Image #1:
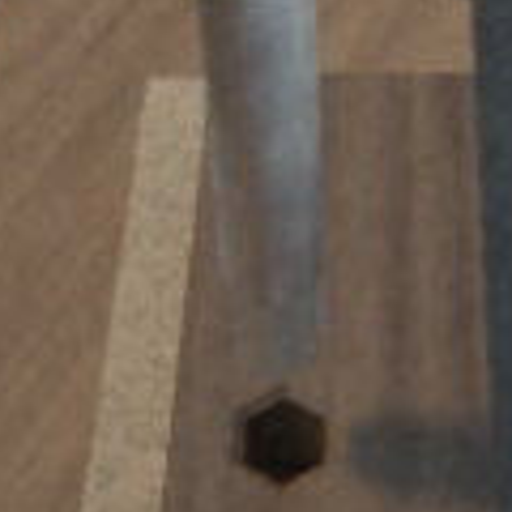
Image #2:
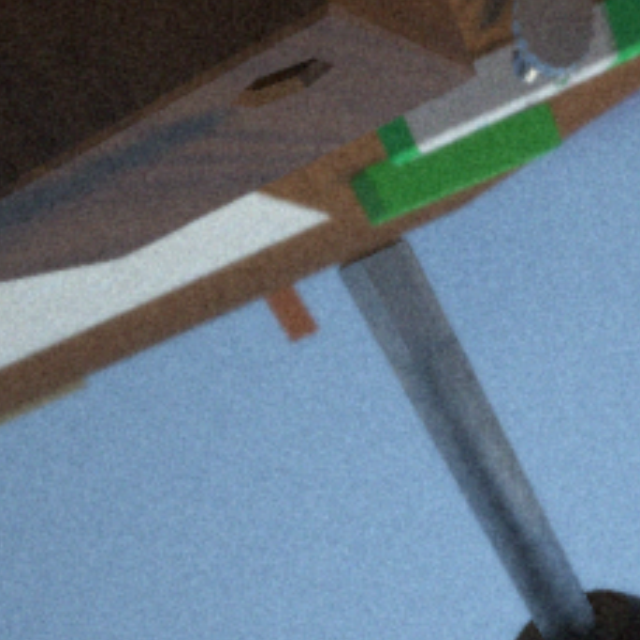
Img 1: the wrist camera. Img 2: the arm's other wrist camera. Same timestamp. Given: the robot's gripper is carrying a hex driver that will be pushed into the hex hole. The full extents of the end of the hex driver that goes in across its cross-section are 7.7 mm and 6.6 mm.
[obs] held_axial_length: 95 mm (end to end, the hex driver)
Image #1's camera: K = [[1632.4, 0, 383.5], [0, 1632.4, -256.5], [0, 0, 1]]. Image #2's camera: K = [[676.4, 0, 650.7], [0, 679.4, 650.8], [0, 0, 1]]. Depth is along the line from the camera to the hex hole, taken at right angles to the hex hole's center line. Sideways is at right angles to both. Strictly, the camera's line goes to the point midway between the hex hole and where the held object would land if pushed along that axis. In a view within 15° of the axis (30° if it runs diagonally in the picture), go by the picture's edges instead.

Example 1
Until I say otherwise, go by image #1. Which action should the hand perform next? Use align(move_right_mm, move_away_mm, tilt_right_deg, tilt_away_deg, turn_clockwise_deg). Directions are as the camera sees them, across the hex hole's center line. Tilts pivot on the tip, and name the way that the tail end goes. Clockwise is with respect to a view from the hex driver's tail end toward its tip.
align(0.0, 0.0, 0, 0, 0)
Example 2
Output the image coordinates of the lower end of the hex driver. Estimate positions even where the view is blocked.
(278, 341)
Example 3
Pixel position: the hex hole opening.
(284, 434)
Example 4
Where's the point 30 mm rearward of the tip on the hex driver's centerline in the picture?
(261, 76)
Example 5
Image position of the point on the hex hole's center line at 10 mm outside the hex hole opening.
(279, 364)
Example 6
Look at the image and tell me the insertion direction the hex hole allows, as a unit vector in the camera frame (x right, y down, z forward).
[0.00, 0.81, 0.59]
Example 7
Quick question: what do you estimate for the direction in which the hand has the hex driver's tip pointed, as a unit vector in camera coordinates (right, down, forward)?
[0.00, 0.81, 0.59]
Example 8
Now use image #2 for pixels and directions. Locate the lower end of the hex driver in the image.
(370, 250)
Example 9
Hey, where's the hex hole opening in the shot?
(283, 84)
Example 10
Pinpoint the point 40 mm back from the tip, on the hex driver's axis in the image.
(548, 587)
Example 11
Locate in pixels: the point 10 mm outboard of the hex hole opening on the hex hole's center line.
(351, 214)
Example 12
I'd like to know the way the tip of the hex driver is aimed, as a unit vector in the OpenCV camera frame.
[-0.35, -0.76, -0.55]
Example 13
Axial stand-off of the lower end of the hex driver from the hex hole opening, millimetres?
13.1 mm
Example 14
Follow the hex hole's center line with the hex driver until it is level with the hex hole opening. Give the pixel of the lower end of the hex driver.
(282, 84)
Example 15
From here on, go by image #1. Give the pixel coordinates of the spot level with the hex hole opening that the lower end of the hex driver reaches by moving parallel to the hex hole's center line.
(284, 434)
